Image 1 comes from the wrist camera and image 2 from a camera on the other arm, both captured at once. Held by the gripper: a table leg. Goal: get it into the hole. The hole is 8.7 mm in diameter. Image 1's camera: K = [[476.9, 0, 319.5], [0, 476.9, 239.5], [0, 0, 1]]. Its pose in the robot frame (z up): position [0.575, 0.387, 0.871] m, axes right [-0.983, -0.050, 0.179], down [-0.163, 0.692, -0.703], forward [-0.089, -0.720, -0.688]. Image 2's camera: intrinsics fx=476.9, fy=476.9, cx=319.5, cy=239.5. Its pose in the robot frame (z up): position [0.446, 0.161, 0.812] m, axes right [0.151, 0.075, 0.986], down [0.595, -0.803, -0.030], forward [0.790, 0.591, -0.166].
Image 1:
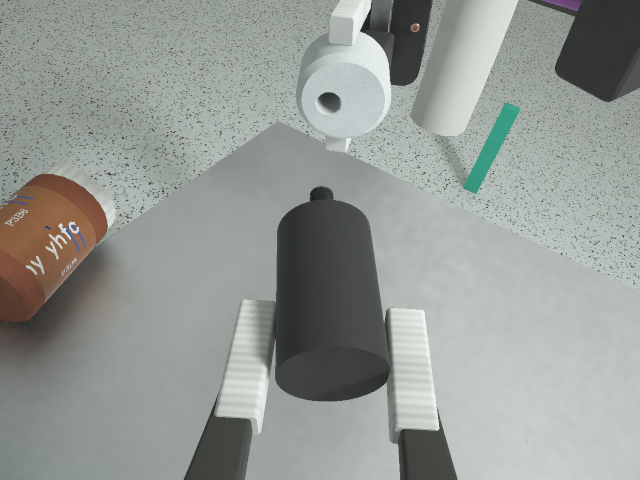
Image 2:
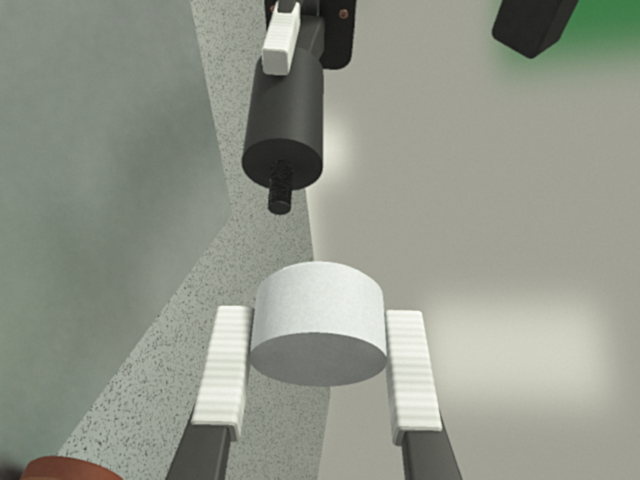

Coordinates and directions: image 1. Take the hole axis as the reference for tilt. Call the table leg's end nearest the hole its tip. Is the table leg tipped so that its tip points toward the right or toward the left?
Its tip points toward the left.

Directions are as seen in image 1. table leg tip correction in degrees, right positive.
6

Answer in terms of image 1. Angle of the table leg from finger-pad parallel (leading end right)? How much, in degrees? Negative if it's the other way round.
-6

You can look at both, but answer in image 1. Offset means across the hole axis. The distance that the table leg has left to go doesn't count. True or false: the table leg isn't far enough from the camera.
False
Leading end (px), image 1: x=321, y=194
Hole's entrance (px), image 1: x=328, y=103
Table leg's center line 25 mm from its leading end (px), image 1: x=324, y=250
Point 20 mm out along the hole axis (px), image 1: x=325, y=135
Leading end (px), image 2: x=279, y=209
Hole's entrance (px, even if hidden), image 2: x=316, y=300
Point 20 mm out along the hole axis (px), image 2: x=318, y=244
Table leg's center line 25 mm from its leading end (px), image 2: x=283, y=151
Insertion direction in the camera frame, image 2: [-0.02, 0.80, -0.60]
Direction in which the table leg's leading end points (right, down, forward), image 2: [-0.02, 0.86, -0.52]
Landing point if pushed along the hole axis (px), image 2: x=270, y=300
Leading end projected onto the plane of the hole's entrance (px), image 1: x=326, y=134

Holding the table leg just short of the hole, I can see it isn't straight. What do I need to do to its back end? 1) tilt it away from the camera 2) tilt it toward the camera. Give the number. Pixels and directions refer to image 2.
1

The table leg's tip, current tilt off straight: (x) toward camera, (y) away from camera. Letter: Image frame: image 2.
y

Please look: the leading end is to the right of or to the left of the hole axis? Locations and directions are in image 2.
Left

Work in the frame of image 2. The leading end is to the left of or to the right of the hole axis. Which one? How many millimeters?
13.2 mm left
